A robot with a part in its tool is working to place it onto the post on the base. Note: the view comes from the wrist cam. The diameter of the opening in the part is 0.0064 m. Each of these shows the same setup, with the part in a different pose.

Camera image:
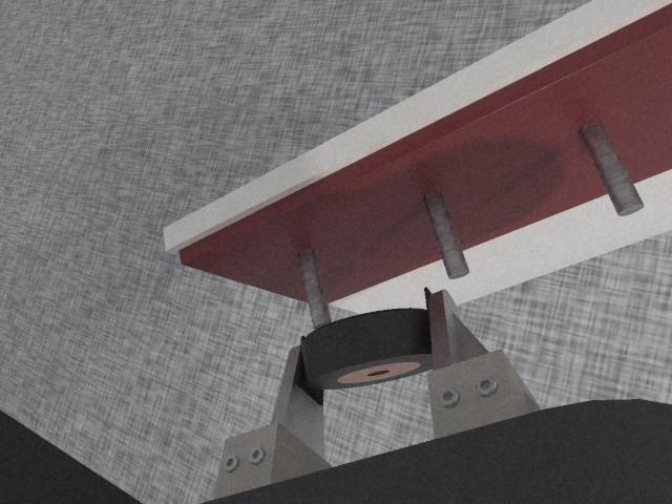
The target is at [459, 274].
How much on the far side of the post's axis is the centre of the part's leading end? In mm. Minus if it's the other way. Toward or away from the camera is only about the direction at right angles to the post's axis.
10.8
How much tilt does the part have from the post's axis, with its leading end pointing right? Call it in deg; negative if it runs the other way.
2.5
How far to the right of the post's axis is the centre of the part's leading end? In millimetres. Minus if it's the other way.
-27.5
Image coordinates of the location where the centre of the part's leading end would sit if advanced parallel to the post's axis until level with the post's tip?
[365, 312]

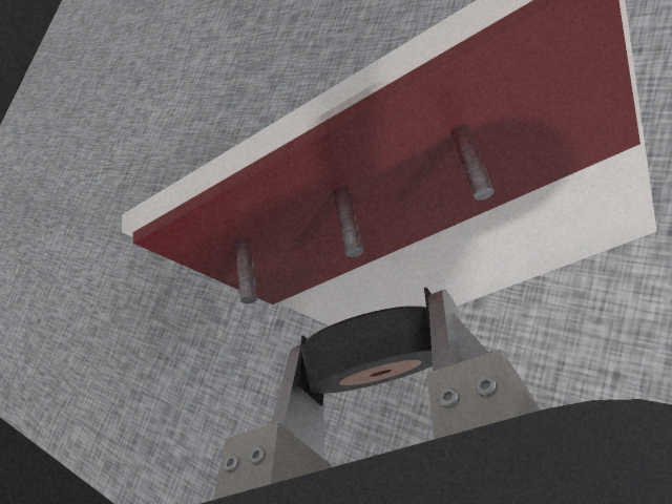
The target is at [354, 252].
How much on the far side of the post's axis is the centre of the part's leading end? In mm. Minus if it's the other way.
-2.1
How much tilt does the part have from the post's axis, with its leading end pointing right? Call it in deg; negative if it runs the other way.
-3.3
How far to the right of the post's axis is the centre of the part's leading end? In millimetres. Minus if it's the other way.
-0.7
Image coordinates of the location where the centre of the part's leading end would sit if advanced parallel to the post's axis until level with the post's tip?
[351, 249]

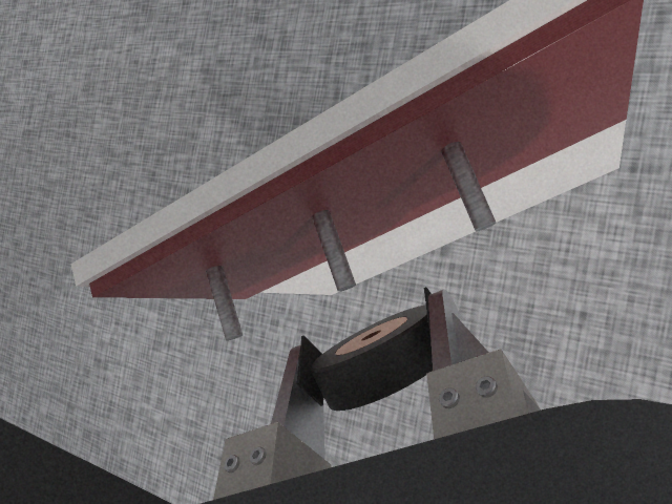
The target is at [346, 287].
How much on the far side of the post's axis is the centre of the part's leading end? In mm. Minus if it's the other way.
1.3
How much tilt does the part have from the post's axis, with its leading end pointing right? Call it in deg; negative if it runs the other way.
-7.2
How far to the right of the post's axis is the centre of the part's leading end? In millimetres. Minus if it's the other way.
1.9
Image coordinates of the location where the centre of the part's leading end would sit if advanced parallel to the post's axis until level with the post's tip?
[353, 286]

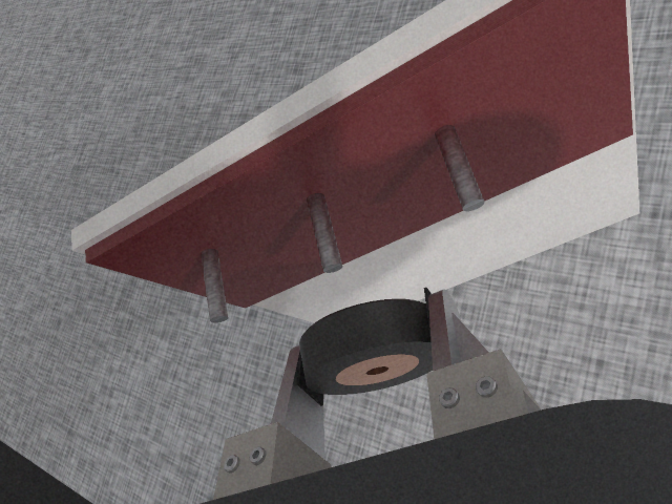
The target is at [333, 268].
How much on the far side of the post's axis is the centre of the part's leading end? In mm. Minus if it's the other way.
7.4
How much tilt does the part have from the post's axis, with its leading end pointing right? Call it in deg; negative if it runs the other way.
1.3
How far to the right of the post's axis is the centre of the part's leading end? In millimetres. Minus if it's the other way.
5.2
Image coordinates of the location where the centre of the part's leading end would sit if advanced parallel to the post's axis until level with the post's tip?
[352, 273]

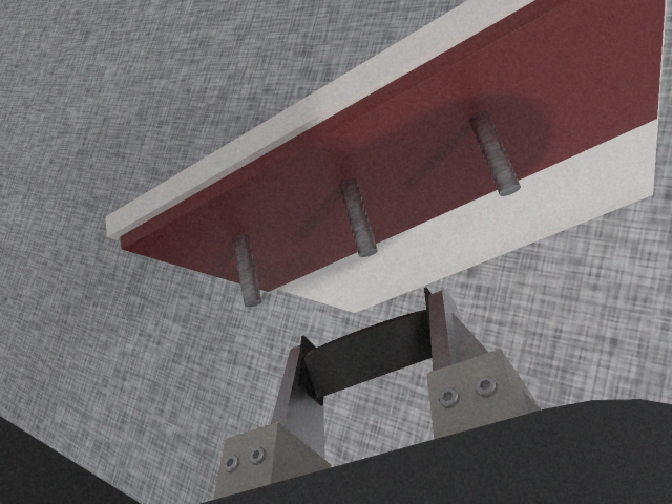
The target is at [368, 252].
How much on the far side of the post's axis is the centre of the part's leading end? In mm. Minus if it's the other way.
4.5
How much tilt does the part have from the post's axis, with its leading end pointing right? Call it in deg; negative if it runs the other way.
-4.4
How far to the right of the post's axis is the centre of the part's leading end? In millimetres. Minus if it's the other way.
-5.9
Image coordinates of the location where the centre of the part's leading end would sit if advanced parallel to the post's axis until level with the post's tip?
[350, 263]

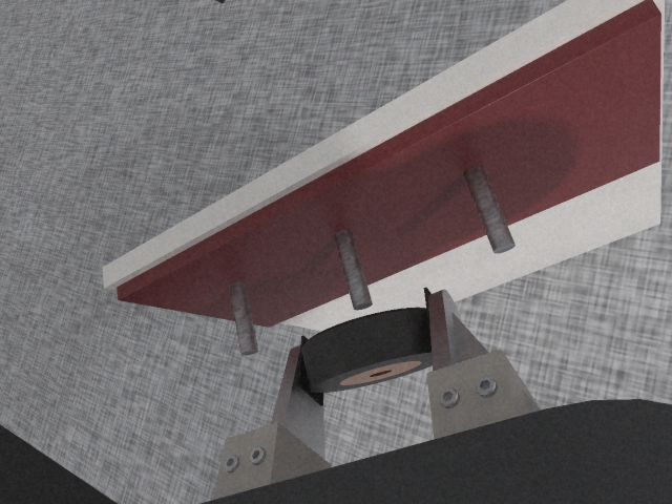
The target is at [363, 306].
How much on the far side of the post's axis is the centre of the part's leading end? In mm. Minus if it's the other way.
0.1
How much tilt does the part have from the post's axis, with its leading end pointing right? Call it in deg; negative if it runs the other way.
0.2
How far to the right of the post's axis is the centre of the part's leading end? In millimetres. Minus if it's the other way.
-0.2
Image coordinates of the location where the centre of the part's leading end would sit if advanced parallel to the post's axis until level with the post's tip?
[362, 306]
